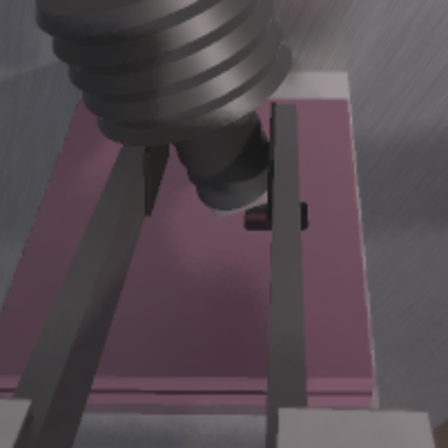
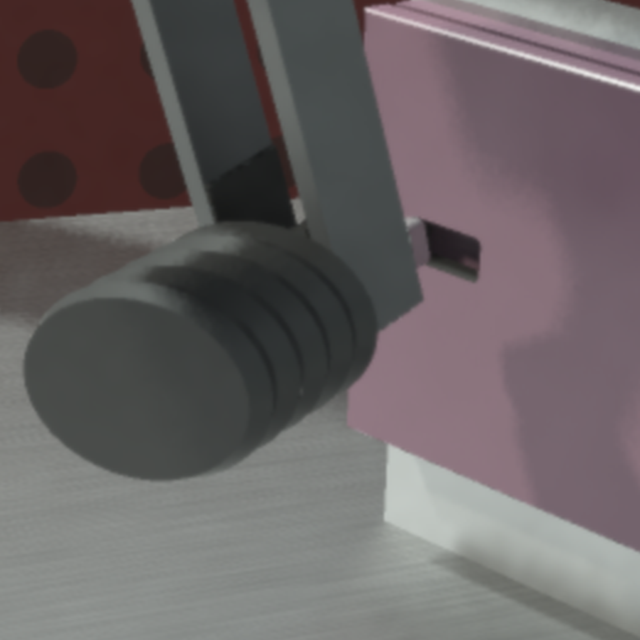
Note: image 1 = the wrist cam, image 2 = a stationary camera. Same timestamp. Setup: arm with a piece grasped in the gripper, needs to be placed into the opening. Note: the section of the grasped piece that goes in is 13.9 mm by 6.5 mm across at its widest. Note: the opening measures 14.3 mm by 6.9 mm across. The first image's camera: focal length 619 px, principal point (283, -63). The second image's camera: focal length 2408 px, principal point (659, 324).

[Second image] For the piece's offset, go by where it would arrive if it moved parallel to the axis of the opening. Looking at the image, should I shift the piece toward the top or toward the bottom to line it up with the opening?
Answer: Shift it toward the bottom of the image.

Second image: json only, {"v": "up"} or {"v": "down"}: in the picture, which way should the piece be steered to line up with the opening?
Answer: {"v": "down"}

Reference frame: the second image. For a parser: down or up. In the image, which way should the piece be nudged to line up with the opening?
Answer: down

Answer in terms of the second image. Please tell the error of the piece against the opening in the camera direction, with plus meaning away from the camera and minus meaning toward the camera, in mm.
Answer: -7.6 mm

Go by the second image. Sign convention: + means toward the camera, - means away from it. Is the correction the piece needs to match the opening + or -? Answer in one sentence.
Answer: The correction is -.

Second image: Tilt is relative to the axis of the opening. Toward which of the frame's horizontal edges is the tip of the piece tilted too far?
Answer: Toward the top edge

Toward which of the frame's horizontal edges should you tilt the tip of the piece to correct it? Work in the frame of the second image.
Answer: Toward the bottom edge

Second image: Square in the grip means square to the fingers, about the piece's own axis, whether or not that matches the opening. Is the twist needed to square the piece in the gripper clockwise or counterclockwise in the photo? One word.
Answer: clockwise

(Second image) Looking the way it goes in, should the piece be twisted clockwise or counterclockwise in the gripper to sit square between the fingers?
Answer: It should be twisted clockwise in the gripper.

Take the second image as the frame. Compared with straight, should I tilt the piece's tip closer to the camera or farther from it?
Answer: Closer to the camera.

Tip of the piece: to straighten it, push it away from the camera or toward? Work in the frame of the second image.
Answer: Toward

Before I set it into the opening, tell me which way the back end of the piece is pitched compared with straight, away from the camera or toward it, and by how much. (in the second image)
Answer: Toward the camera by 11°

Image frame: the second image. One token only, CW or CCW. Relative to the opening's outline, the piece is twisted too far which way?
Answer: CCW
